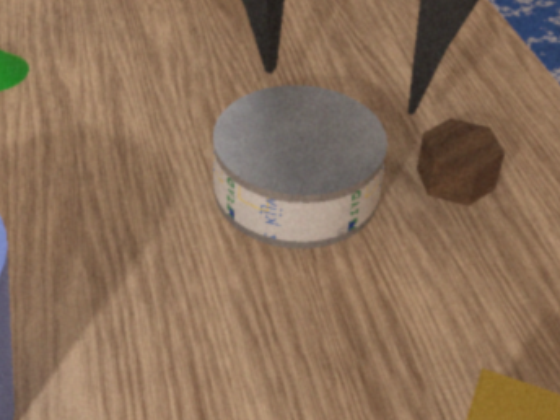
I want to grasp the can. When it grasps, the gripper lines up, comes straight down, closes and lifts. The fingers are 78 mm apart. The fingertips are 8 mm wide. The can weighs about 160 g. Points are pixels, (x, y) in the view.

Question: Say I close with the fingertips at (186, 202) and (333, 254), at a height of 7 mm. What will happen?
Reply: It slips out as the fingers close.
